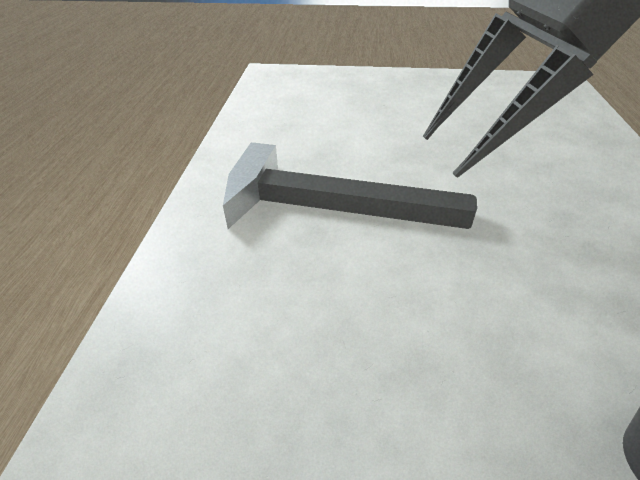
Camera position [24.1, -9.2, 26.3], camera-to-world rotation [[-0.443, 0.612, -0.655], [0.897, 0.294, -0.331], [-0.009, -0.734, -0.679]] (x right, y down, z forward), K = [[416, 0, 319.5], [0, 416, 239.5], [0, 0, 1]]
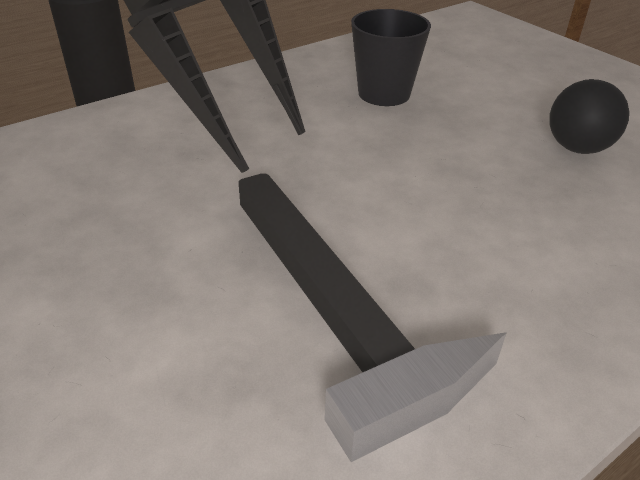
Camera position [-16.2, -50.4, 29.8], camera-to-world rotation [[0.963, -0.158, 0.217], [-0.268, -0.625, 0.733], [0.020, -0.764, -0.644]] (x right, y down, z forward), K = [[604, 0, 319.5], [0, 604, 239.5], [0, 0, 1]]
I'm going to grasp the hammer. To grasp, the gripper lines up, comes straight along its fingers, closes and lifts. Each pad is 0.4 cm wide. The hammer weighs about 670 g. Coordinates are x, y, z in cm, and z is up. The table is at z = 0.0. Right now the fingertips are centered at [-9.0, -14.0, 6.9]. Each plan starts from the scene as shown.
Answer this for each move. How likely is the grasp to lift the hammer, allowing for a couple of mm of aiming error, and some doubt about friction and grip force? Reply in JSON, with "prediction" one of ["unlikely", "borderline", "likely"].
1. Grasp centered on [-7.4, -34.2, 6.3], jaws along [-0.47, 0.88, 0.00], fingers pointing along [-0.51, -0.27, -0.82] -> {"prediction": "unlikely"}
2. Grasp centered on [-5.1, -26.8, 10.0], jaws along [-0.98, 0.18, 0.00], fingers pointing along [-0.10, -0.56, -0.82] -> {"prediction": "unlikely"}
